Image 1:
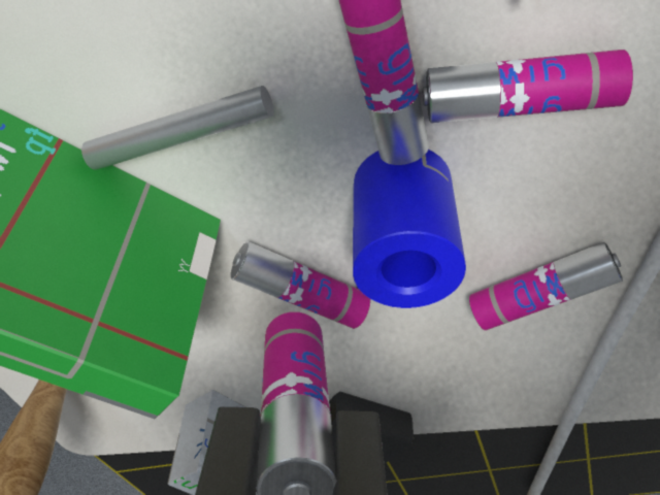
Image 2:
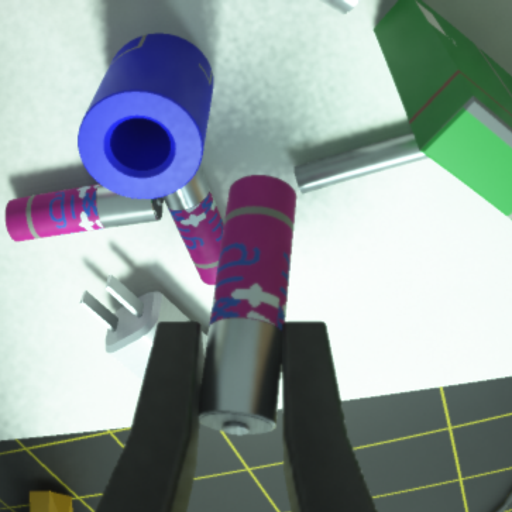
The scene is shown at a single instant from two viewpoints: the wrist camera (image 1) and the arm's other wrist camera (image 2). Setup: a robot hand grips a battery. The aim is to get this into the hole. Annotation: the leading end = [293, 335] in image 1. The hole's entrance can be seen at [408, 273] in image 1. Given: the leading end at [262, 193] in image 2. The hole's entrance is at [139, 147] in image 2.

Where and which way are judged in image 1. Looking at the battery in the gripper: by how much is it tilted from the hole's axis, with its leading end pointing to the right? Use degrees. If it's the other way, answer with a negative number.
-6
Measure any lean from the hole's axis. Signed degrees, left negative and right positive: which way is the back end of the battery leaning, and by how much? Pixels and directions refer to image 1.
+6°
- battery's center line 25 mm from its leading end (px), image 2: [250, 299]
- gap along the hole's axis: 22 mm
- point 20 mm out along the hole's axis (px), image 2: [125, 193]
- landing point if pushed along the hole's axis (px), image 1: [299, 271]
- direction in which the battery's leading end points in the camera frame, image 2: [0.09, -0.92, 0.39]
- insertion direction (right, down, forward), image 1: [0.03, -0.71, 0.71]
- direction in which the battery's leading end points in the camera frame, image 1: [-0.06, -0.42, 0.91]
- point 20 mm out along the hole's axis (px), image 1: [413, 332]
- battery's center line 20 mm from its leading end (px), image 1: [294, 385]
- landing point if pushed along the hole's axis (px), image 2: [263, 142]
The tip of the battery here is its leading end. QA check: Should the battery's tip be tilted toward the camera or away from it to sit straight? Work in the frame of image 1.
The tip should be tilted 20° toward the camera.
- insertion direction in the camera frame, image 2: [-0.01, -0.73, 0.69]
